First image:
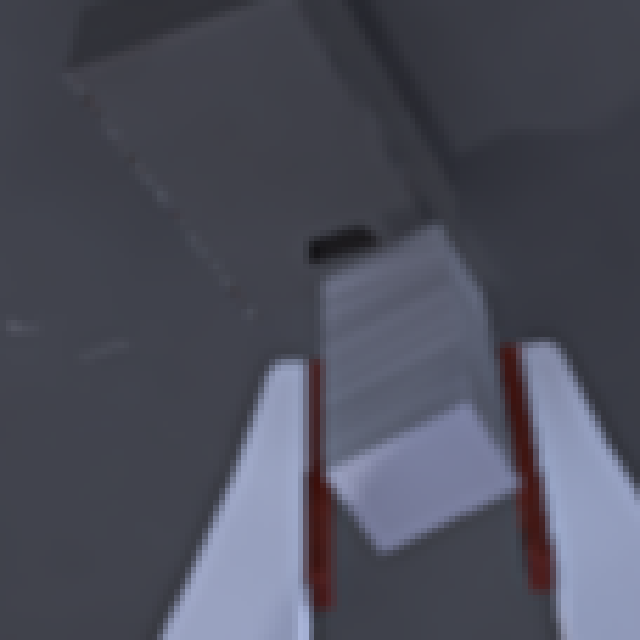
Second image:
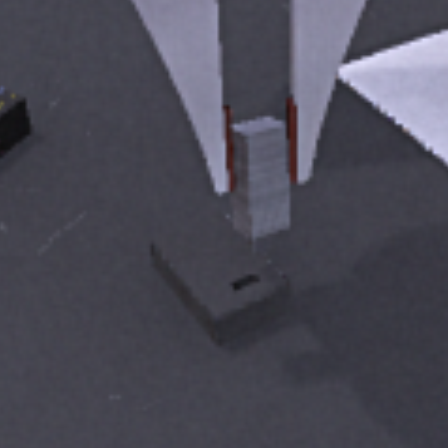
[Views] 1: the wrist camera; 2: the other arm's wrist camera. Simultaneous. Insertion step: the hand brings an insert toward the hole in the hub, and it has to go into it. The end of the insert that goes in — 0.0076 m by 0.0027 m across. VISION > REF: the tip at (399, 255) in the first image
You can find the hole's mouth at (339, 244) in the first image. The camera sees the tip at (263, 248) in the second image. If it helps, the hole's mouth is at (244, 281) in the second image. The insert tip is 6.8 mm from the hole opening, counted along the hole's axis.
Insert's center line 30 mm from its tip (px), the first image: (418, 432)
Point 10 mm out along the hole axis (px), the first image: (338, 315)
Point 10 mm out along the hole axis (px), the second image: (242, 255)
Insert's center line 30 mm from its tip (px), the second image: (258, 147)
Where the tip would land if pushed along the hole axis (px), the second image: (264, 266)
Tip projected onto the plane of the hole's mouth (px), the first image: (398, 208)
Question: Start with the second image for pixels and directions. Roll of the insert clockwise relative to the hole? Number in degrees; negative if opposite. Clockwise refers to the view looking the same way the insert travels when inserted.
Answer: -4.4
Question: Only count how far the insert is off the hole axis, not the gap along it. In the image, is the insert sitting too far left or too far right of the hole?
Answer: Right
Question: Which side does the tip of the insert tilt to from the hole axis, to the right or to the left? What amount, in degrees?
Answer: Left, 0.9 degrees
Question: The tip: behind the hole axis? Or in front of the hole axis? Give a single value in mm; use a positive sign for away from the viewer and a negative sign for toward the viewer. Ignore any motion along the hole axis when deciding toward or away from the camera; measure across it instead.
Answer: 6
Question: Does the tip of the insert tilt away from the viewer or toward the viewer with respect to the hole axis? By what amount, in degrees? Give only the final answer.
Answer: Toward, 17.5 degrees
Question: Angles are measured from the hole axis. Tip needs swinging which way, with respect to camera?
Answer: Away from the camera.
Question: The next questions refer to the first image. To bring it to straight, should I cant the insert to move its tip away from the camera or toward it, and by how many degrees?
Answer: Tip toward the camera, 17.5°
